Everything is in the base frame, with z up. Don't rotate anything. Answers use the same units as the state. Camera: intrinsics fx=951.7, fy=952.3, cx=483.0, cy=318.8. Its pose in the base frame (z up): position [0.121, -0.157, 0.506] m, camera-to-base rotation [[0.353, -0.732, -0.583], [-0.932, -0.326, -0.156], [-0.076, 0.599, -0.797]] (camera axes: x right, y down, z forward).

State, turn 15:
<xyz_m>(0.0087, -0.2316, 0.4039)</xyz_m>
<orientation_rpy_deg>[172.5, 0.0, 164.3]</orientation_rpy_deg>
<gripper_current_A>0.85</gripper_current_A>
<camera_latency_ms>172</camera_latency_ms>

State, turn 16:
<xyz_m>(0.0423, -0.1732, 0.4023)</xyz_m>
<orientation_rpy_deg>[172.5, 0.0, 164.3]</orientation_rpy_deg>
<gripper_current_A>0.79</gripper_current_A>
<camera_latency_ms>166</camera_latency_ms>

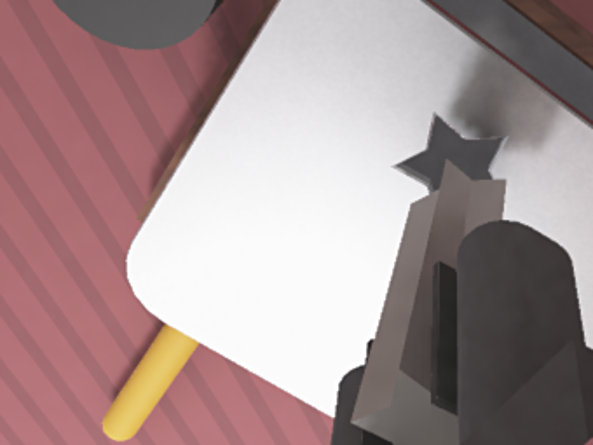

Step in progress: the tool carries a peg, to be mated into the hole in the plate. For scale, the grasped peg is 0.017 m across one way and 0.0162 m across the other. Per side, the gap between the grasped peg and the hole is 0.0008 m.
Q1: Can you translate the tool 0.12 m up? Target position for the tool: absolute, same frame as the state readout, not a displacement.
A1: (0.0423, -0.1732, 0.5223)

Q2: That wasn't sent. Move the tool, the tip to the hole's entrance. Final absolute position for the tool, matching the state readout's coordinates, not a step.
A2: (0.0436, -0.1704, 0.3940)
